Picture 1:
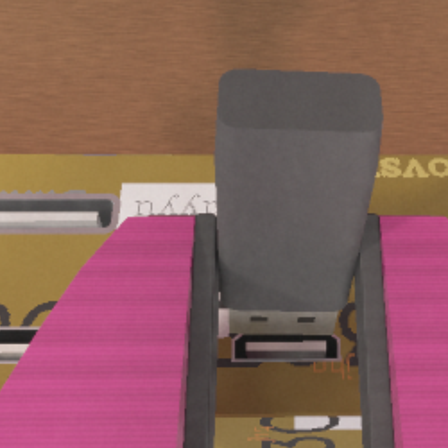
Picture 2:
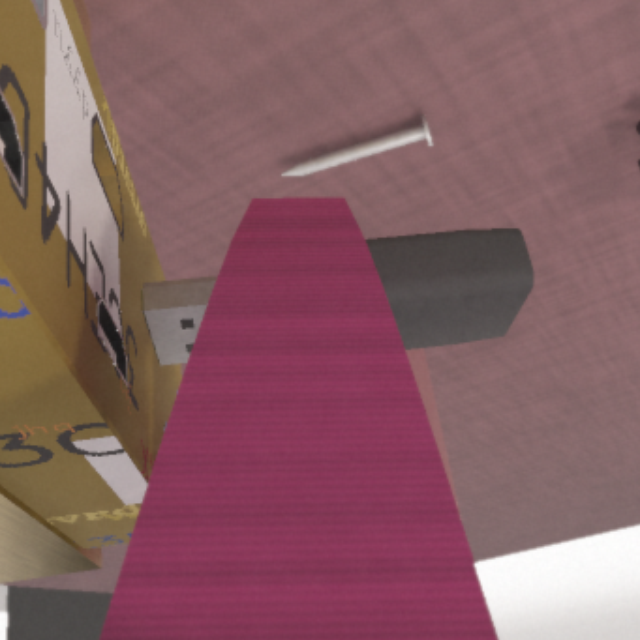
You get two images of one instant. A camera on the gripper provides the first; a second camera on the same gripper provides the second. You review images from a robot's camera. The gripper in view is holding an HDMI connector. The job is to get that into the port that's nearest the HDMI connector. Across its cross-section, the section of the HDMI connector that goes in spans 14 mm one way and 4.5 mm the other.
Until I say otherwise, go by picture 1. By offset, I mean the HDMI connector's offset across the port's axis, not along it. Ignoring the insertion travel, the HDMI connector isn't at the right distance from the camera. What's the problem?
It's too far from the camera.

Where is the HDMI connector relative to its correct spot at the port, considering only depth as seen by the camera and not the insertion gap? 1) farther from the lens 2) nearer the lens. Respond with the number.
1

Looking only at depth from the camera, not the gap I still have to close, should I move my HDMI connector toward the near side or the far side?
Toward the near side.

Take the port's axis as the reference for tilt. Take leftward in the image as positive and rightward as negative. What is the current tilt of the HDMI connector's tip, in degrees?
2°

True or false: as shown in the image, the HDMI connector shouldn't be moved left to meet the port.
True

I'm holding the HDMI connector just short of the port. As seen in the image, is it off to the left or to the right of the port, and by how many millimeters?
To the left, 1 mm
